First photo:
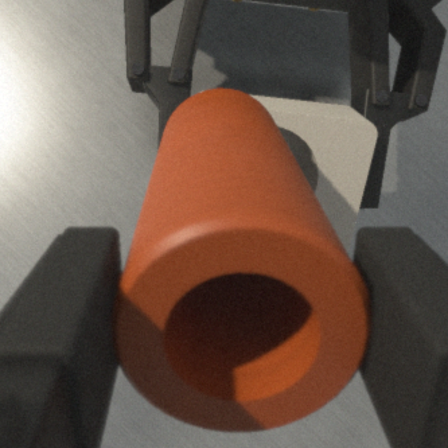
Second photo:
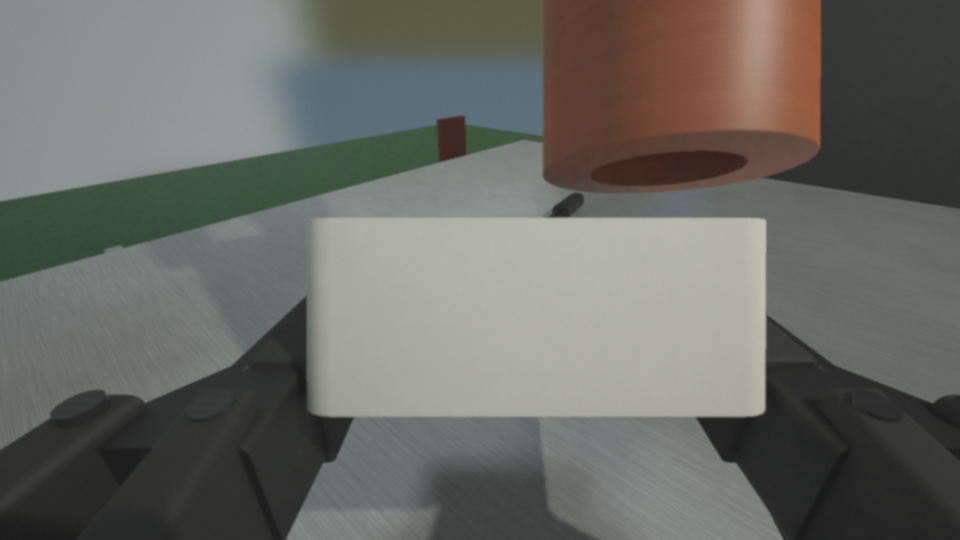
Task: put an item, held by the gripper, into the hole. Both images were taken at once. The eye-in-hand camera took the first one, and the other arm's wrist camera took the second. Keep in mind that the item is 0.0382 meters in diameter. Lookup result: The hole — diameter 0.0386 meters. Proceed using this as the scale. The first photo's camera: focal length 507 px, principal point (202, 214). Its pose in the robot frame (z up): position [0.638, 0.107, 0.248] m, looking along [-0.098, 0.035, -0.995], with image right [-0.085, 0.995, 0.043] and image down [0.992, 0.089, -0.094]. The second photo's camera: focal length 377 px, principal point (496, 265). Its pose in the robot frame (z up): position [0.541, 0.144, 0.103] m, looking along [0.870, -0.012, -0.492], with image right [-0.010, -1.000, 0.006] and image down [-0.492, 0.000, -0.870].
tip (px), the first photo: (220, 147)
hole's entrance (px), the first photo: (263, 179)
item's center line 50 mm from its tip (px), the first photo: (227, 207)
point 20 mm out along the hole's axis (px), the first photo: (270, 200)
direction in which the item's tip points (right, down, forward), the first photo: [0.00, -0.40, 0.92]
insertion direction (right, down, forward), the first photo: [0.00, -0.40, 0.92]
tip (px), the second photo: (662, 171)
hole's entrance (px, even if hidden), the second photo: (546, 233)
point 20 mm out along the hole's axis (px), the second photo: (546, 128)
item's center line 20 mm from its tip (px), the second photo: (662, 46)
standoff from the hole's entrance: 8.8 mm
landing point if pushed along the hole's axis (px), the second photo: (662, 226)
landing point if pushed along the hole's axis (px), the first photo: (219, 140)

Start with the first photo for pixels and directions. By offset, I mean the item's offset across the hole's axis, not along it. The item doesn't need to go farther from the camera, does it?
Yes, it does.

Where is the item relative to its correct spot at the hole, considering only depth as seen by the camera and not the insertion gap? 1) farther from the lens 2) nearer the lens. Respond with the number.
2

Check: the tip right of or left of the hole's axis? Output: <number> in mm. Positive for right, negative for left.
-11.6

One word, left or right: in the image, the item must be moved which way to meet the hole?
right
